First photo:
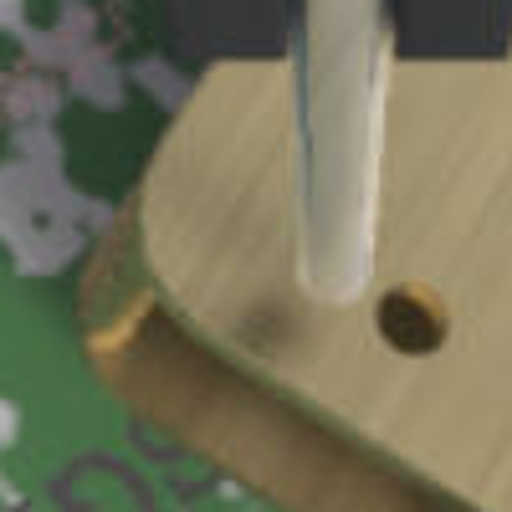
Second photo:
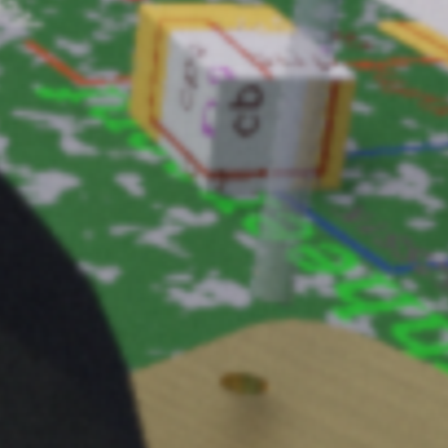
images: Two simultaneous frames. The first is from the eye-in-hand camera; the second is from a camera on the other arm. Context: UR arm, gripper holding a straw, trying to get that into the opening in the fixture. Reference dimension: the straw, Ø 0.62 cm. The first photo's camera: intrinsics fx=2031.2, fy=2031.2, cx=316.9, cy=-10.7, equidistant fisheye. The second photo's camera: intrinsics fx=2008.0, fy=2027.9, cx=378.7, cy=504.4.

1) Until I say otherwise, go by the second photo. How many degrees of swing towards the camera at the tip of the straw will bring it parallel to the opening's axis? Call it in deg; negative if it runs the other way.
-16
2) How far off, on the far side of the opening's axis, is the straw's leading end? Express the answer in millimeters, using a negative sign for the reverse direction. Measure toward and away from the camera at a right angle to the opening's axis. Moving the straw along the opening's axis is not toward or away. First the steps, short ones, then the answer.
The second photo: tip at [270, 298], opening at [244, 383]
The first photo: tip at [333, 270], opening at [412, 318]
Let g be the gap along the axis, d the offset away from the second photo's camera, and s the offset to the right in the second photo
s ≈ 2.0 mm
In the second photo it looks 12.2 mm out along the axis: 0.9 g + 0.44 d = 12.2
In the first photo it looks -2.5 mm out along the axis: 0.42 g - 0.74 d + 0.53 s = -2.5
Solving: g = 8.8 mm, d = 9.8 mm
Answer: +9.8
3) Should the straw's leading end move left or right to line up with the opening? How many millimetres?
2.0 mm left
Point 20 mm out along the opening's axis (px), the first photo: [493, 252]
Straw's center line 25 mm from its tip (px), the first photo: [336, 169]
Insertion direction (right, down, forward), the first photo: [-0.28, 0.41, 0.87]
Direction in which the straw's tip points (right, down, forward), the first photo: [0.00, 0.42, 0.91]
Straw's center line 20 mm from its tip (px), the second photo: [294, 154]
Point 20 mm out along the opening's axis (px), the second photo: [262, 248]
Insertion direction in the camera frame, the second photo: [-0.15, 0.86, 0.48]
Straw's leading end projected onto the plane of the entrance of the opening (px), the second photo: [263, 355]
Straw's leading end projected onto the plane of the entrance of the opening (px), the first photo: [305, 299]
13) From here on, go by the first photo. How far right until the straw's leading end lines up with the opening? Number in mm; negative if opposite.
+10.0
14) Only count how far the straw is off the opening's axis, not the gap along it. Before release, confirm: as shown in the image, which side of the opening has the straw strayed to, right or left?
Left
